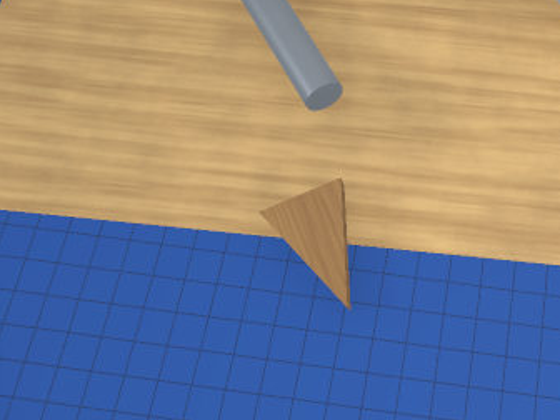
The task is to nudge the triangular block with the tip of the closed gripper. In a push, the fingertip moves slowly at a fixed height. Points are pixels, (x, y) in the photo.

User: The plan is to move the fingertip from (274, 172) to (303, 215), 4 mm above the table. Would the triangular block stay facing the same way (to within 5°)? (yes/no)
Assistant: yes

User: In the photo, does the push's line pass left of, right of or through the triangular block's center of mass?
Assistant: Through it

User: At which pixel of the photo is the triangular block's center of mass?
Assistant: (317, 233)
